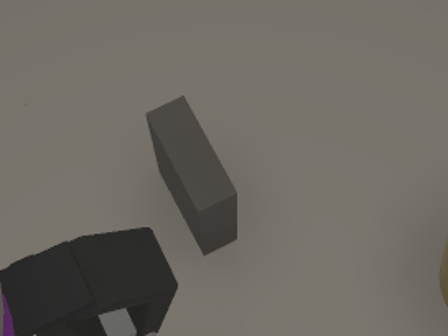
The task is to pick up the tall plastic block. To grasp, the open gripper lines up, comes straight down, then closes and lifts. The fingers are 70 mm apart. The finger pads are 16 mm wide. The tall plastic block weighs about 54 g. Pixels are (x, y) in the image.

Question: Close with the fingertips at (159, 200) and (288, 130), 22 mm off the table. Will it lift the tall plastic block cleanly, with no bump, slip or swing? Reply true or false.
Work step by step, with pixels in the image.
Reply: Way in: clear.
The fingers overlap it by 45 mm from their tips.
Width at the pads: 17 mm
Once gripped, the pads press on it head-on.
Weight: about 54 g
Center of mass: (194, 181), 4 mm horizontally from the middle of where it's gripped
The pads can hold that.
Answer: true
